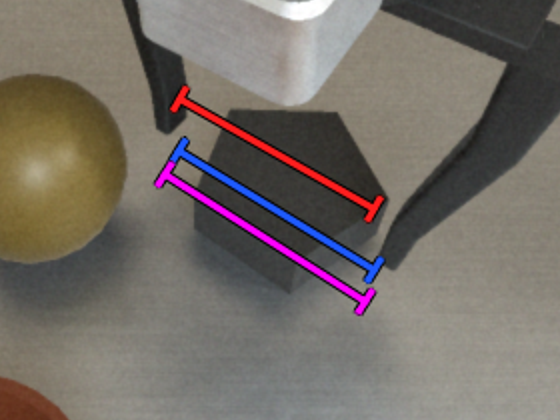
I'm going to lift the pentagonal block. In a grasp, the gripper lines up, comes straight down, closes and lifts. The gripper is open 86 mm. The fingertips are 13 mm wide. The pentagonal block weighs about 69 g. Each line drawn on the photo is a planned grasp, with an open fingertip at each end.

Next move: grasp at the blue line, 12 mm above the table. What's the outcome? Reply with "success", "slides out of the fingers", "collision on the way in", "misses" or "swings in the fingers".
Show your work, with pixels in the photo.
Open fingertips: (178, 151) and (374, 270)
Way in: clear.
The fingers overlap it by 12 mm from their tips.
Width at the pads: 58 mm
Once gripped, the pads press on it about 20° from head-on.
Weight: about 69 g
Center of mass: (285, 189), 10 mm horizontally from the middle of where it's gripped
The pads can hold that.
Answer: success
